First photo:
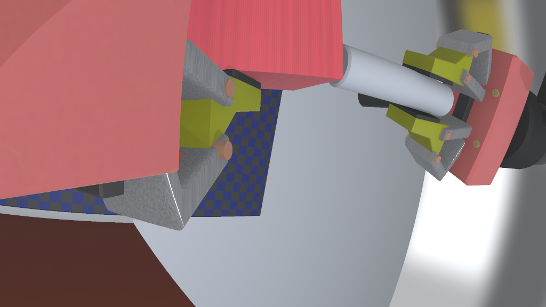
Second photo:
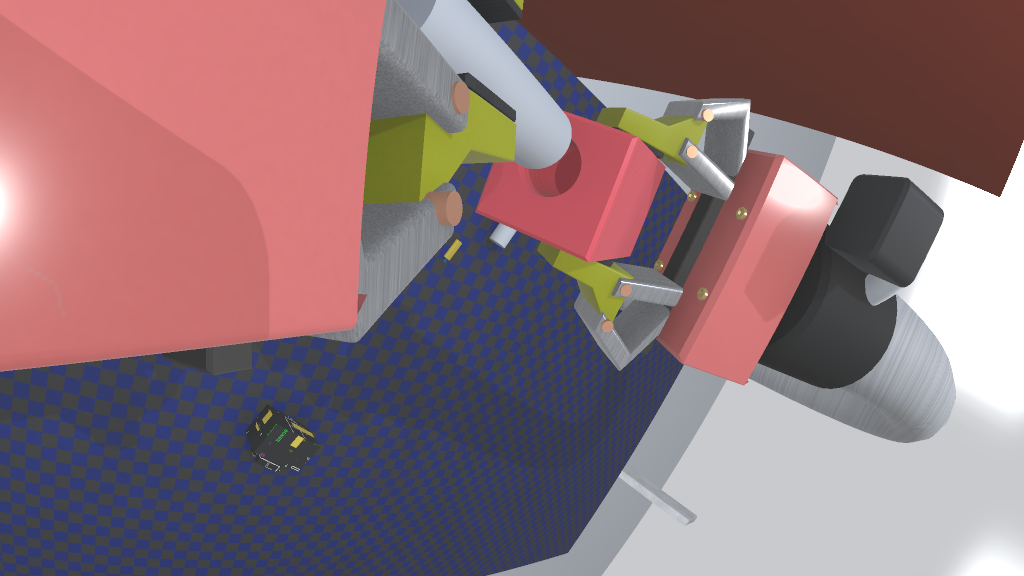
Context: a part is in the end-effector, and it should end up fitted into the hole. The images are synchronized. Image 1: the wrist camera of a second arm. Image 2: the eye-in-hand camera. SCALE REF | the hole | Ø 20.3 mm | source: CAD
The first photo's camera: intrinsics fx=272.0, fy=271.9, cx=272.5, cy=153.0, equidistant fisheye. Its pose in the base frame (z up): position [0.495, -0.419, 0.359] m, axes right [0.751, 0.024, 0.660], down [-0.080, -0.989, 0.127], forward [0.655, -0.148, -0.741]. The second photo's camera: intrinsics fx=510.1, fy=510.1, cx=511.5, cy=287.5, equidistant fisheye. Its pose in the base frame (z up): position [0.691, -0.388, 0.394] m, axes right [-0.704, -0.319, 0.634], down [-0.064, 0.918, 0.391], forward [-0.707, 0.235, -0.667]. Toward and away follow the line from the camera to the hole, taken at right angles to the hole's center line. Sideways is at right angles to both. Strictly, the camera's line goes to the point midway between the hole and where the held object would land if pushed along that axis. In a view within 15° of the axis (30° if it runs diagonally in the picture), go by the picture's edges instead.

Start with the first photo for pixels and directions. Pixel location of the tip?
x=336, y=64
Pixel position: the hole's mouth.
x=314, y=46
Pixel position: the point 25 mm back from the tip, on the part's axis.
x=380, y=78
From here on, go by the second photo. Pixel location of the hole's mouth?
x=549, y=163
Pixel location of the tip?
x=538, y=136
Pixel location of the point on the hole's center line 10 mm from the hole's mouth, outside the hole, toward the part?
x=536, y=159
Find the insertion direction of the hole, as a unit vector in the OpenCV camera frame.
[0.41, -0.09, 0.91]
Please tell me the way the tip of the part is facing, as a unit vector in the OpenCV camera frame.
[0.36, 0.02, 0.93]
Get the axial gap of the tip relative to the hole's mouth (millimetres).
11.5
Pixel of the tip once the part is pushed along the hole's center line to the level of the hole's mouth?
x=552, y=143
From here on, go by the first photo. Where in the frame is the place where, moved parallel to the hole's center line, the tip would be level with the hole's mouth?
x=313, y=61
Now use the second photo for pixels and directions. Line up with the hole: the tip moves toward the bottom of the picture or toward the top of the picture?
Down
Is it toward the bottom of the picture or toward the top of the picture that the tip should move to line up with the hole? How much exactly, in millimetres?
6.1 mm down
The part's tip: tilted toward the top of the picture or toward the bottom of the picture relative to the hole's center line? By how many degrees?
7 deg down
